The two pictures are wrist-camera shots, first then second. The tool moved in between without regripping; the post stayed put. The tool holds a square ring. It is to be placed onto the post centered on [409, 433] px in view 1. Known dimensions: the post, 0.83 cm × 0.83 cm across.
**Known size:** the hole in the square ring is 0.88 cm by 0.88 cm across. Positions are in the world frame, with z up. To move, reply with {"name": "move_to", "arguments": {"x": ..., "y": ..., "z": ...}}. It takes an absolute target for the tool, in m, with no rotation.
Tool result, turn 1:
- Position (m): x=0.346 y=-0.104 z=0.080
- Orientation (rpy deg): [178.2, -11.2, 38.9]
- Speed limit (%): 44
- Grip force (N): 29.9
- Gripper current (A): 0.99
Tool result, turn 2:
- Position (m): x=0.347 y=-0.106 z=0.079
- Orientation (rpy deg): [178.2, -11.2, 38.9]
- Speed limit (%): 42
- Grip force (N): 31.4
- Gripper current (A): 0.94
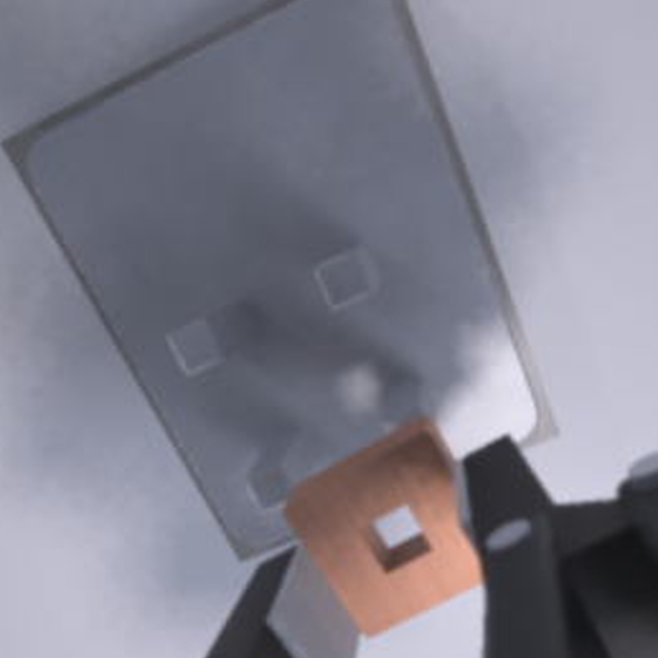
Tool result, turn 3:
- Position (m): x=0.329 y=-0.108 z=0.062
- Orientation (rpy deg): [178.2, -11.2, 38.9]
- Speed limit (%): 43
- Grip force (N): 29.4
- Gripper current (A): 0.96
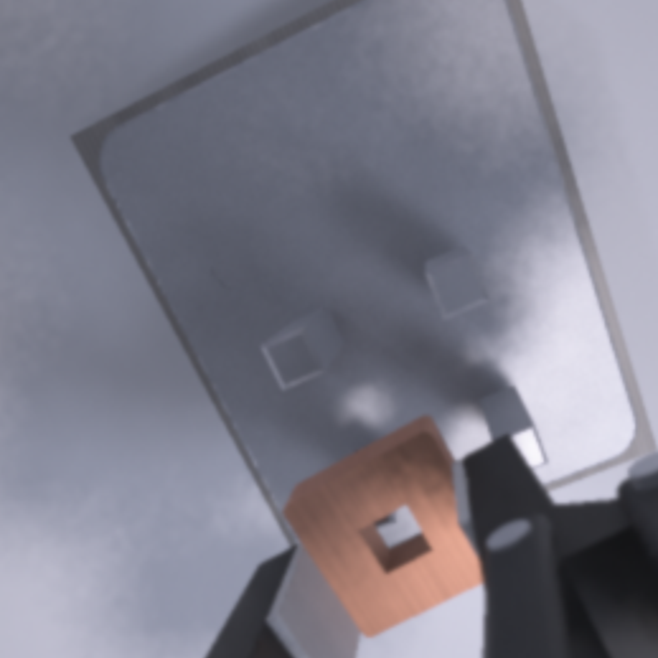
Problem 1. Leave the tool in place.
{"name": "move_to", "arguments": {"x": 0.329, "y": -0.108, "z": 0.062}}
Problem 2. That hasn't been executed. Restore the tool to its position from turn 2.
{"name": "move_to", "arguments": {"x": 0.347, "y": -0.106, "z": 0.079}}
